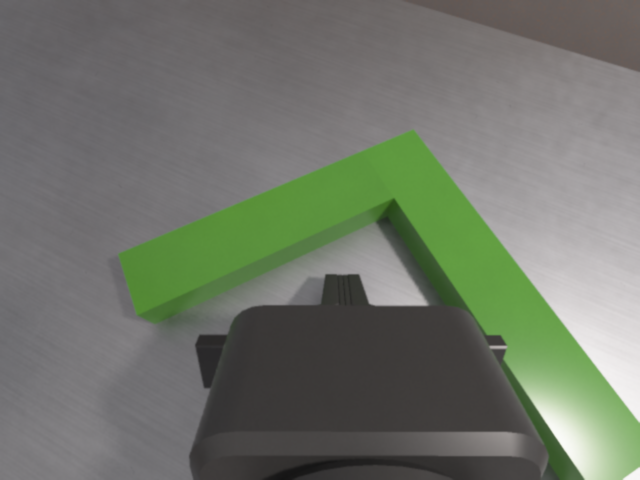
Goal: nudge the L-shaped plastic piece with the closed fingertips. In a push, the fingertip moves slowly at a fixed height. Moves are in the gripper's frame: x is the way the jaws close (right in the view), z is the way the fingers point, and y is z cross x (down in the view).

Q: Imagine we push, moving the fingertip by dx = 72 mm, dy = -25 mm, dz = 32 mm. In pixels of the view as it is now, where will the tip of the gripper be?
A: (487, 202)

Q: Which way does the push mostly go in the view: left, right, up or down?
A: right

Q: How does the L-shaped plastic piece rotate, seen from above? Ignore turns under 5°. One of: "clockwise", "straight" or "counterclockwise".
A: straight

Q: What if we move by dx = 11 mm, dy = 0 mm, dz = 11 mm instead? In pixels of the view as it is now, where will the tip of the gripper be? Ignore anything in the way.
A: (364, 268)
